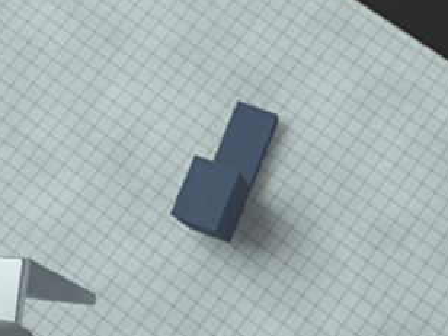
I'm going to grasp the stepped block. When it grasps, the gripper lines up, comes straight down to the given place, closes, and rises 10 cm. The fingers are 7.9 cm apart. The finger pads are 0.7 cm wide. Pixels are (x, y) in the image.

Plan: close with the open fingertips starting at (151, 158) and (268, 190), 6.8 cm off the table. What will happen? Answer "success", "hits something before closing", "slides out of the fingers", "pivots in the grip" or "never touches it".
never touches it
